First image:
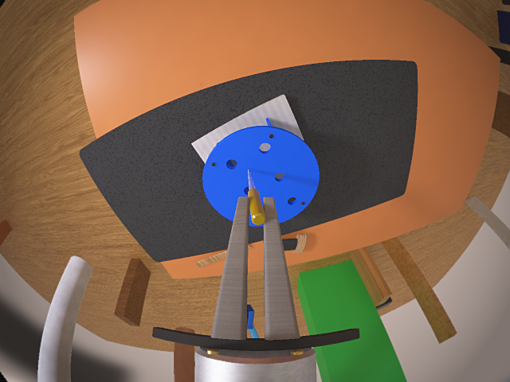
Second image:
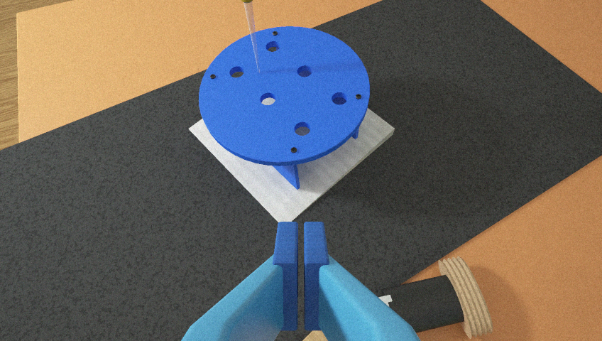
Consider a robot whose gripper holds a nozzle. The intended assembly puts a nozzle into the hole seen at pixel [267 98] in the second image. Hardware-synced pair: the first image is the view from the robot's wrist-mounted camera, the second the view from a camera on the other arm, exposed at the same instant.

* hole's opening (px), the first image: (249, 190)
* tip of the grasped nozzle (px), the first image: (248, 169)
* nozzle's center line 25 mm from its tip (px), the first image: (250, 178)
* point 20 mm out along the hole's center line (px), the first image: (249, 202)
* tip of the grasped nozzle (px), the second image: (259, 72)
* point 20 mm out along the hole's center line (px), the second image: (263, 79)
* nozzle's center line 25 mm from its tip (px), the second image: (254, 41)
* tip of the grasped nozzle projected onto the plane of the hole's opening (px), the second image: (259, 72)
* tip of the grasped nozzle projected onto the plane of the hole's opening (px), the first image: (248, 169)
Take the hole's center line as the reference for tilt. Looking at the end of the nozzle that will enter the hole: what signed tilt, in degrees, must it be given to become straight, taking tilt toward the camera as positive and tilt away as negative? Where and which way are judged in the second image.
-11°
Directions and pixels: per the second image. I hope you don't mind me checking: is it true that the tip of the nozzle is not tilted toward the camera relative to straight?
No
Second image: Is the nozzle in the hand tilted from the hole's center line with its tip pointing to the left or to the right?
left
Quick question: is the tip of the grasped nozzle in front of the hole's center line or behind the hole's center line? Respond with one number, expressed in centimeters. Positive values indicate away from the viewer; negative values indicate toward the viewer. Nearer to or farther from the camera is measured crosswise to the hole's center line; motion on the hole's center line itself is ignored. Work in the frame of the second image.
2.58
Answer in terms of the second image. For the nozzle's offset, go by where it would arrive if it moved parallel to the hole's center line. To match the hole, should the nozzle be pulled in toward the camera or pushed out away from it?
Pulled in
